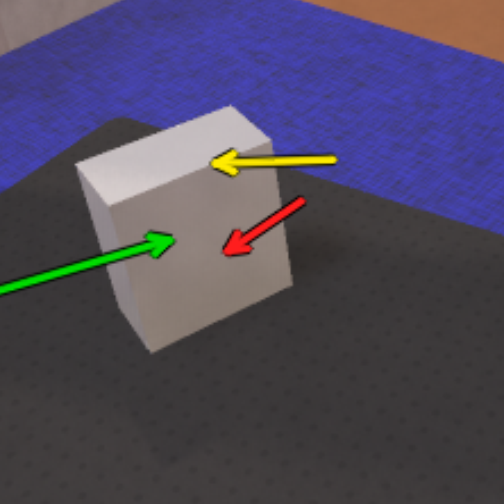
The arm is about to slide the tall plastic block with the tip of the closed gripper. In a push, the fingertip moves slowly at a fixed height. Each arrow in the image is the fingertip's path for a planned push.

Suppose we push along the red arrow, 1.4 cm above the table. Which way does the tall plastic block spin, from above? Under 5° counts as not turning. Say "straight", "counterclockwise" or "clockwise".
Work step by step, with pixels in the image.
The push goes from (301, 201) to (227, 251).
In the image, it goes mostly left.
The center of mass is at (191, 228). Projected to the push's height, it's at (200, 268).
The push's line passes through the center of mass.
Pushing left, through the center of mass, slides it with almost no turn.
Answer: straight
